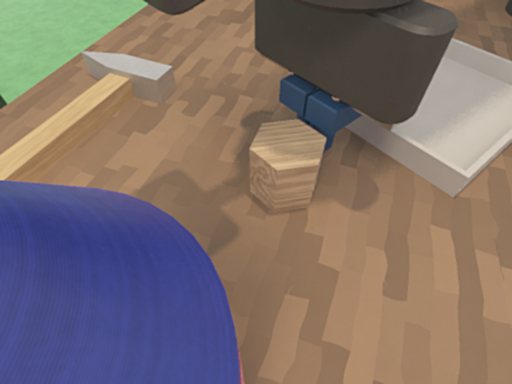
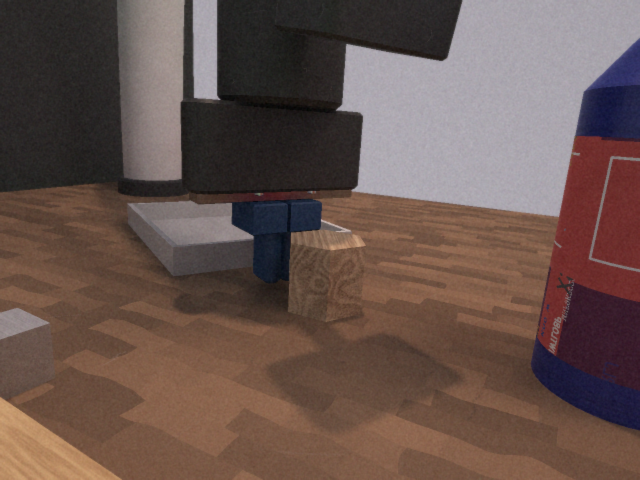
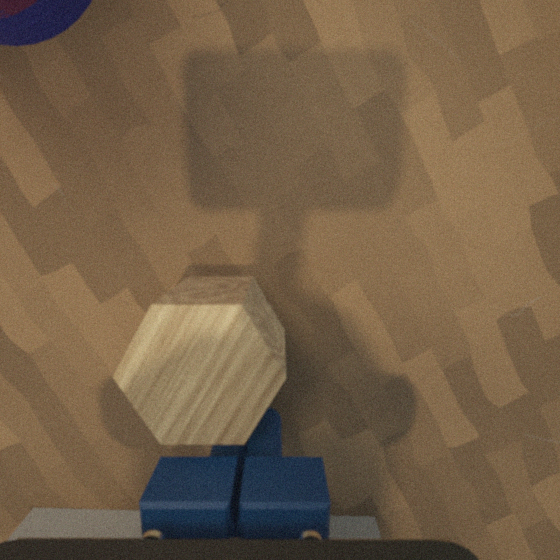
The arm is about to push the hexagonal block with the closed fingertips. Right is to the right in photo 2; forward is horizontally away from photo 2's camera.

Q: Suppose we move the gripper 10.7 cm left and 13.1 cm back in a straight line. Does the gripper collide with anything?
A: Yes
